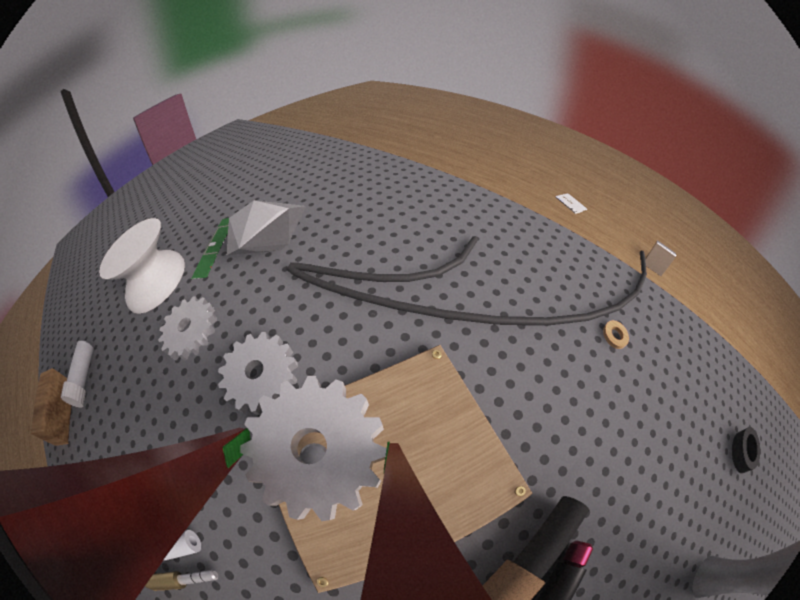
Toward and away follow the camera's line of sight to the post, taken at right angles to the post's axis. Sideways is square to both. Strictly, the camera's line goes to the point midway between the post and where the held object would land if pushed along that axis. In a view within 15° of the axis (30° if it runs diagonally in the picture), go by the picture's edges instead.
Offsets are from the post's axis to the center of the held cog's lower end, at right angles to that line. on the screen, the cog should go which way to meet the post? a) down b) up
a
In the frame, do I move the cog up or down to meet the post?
down
